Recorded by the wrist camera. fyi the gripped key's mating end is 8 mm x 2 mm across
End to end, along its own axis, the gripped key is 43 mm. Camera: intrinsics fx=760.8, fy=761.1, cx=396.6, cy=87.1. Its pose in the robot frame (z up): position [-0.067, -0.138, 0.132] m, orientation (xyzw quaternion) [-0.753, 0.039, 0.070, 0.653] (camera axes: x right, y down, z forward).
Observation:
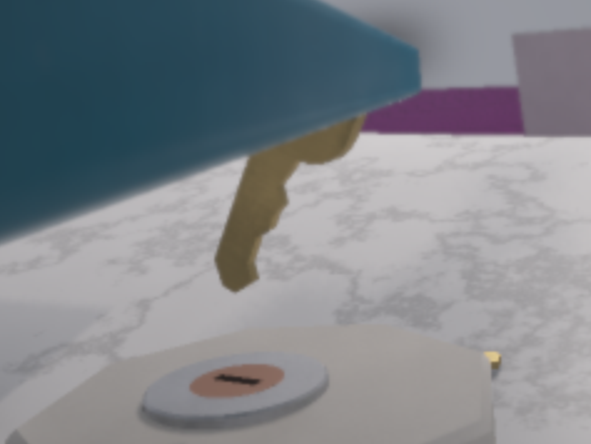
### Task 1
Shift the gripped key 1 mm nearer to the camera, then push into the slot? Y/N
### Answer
No. That move goes the wrong way. Tilt the gripped key's tail end 19.8 degrees to the left and 19.8 degrees further from the camera, pivoting on its leading end. Turn it 5.9 degrees clockwise, as seen from its tail end. Shift the gripped key 1 mm further from the camera. Then guide it straight in.
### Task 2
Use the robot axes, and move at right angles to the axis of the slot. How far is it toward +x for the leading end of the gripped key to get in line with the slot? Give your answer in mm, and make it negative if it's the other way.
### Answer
0
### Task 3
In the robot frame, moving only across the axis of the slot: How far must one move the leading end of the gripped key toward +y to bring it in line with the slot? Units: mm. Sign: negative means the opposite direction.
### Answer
1
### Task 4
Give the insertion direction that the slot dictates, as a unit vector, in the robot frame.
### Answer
[-0.08, -0.17, -0.98]
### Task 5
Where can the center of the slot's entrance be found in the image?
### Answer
[237, 380]
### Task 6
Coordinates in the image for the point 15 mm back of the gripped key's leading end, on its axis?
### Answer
[263, 198]
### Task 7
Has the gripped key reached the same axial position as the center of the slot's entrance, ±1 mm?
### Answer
no
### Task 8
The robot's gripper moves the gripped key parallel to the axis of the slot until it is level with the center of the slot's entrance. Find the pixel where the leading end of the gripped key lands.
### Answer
[238, 382]
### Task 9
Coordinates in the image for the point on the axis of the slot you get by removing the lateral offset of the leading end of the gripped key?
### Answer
[232, 286]
